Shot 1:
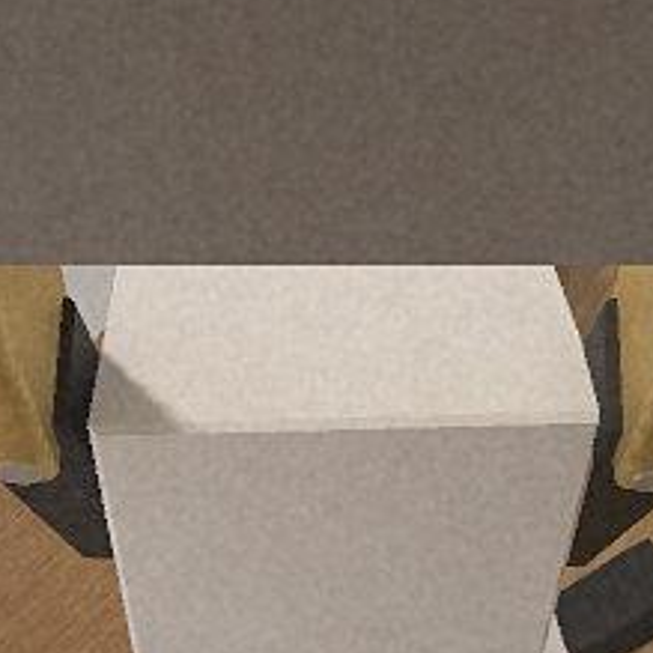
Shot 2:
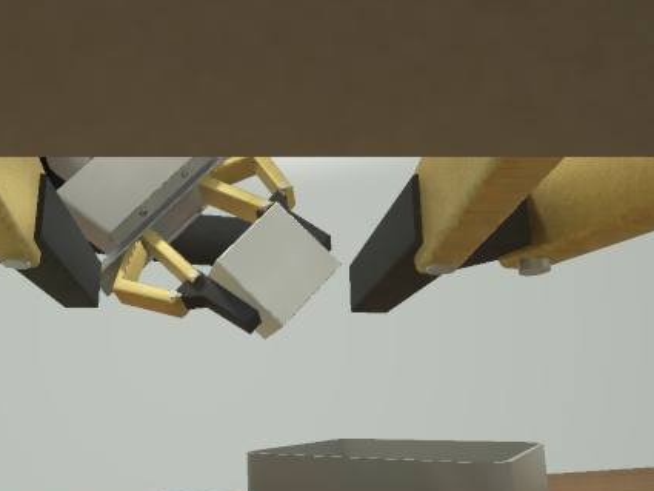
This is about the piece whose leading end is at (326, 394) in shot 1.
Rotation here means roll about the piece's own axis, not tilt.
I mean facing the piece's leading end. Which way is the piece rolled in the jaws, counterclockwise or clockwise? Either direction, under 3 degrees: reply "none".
none
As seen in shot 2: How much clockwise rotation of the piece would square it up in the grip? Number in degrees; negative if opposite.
-0.1
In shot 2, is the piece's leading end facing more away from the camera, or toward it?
Toward
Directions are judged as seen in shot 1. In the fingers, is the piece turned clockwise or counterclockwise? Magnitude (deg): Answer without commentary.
Counterclockwise, 0.1 degrees
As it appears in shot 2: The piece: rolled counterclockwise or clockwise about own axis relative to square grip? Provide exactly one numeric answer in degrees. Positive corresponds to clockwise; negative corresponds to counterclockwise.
0.1
